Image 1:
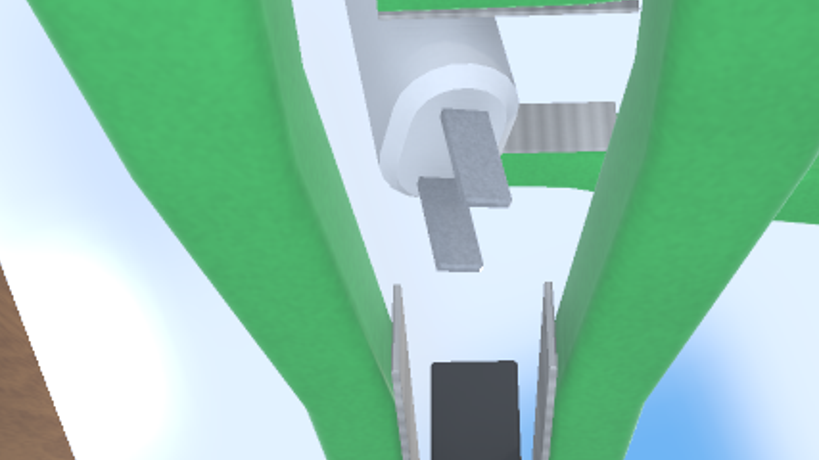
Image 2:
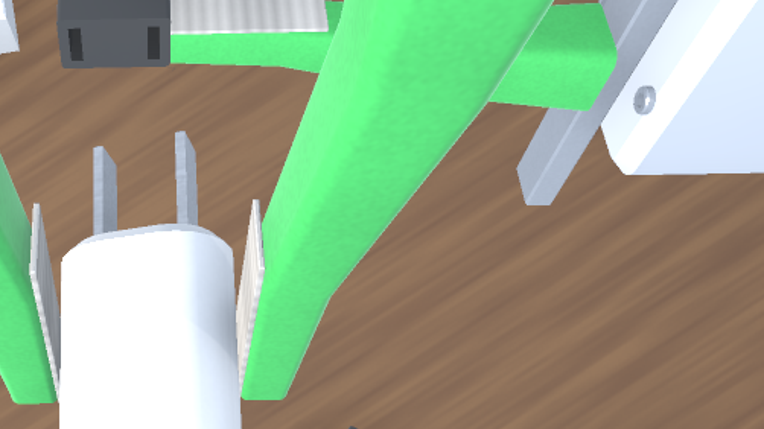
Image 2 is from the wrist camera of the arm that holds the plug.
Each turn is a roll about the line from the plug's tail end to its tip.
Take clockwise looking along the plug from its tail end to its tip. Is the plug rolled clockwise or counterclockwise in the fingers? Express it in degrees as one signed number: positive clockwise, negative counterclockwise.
-17

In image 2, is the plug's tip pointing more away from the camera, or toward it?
away

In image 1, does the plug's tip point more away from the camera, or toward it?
toward
